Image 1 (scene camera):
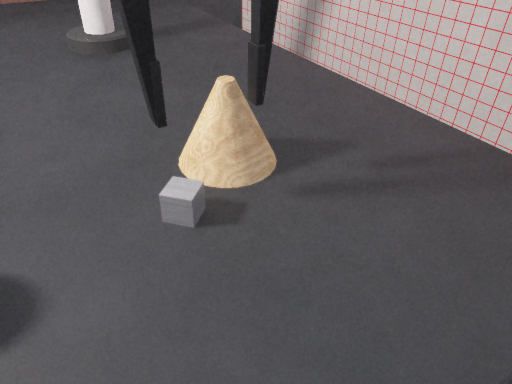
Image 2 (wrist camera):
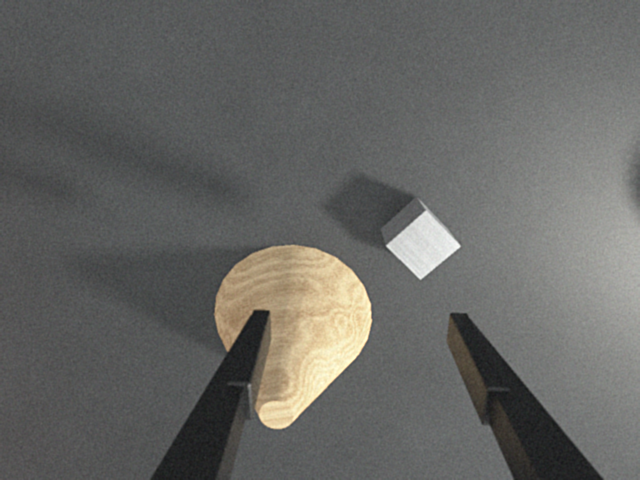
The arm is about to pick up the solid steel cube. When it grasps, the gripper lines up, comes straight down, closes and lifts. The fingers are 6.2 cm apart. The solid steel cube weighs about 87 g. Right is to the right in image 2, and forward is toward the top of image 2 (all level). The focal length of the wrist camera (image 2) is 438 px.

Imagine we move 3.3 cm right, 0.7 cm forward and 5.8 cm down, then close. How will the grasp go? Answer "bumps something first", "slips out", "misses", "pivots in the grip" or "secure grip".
slips out

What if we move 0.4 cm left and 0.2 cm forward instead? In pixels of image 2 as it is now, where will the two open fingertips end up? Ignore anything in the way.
[258, 320] and [435, 323]

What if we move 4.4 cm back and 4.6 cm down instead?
[287, 353] and [415, 355]

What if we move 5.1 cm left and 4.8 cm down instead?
[174, 267] and [308, 269]

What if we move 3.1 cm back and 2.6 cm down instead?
[281, 354] and [425, 357]

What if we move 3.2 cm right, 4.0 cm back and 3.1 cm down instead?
[354, 365] and [493, 368]

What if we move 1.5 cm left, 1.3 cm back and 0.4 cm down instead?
[232, 350] and [399, 353]

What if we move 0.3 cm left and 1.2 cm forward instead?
[260, 294] and [441, 296]
